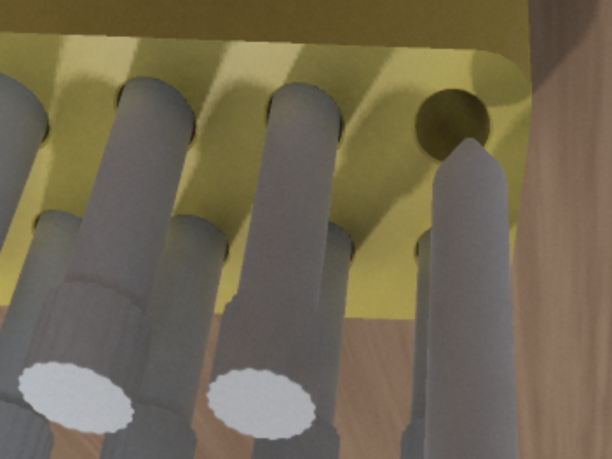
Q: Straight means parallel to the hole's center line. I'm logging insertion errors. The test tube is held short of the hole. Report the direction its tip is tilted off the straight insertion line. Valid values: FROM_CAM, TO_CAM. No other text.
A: FROM_CAM
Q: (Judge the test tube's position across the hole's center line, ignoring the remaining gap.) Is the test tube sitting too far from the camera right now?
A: No
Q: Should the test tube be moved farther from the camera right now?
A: Yes
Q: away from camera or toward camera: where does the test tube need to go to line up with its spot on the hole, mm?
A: away from camera, 1.9 mm
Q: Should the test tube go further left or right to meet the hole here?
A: left
